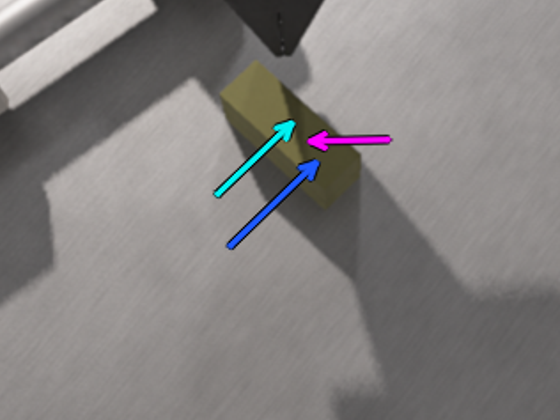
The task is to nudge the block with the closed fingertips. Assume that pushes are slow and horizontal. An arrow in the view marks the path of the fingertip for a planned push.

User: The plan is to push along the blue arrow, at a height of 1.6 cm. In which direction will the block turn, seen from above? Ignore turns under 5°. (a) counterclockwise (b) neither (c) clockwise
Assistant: a
